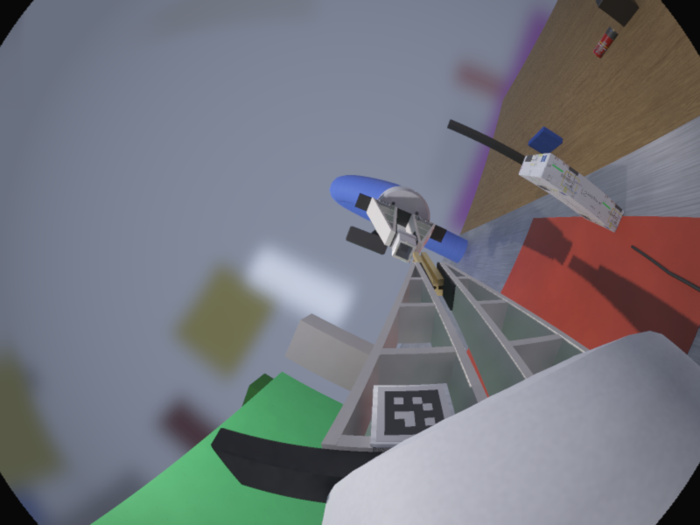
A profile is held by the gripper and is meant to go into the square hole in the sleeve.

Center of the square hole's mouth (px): [404, 251]
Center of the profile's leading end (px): [419, 258]
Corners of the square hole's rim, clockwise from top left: [400, 242], [413, 247], [407, 260], [394, 254]
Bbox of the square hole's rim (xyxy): [394, 242, 413, 260]
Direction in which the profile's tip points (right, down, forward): [0.11, -0.29, 0.95]
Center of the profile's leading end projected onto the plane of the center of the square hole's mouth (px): [418, 255]
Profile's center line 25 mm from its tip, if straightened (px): [421, 270]
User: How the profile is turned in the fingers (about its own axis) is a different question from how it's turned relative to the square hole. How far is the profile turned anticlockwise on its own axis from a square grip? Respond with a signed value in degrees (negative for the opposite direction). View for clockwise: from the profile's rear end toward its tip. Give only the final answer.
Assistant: 0
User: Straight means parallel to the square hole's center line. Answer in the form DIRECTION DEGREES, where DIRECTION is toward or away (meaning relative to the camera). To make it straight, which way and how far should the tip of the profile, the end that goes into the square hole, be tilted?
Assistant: toward 2
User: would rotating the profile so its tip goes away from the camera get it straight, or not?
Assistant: no
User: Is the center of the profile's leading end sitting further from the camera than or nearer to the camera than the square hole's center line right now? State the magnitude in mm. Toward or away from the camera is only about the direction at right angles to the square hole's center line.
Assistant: 5.0 mm further
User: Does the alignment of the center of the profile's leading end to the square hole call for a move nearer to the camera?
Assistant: Yes
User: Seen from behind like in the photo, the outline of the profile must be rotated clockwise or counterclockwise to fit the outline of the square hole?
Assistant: clockwise
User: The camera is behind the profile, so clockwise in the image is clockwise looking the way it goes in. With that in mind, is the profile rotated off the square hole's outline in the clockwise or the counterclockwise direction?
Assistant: It's rotated off in the counterclockwise direction.
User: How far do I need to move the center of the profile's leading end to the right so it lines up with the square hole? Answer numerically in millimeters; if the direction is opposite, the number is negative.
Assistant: -10.6
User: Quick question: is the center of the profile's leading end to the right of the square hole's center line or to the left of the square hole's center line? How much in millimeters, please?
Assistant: 10.6 mm right
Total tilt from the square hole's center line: 5°
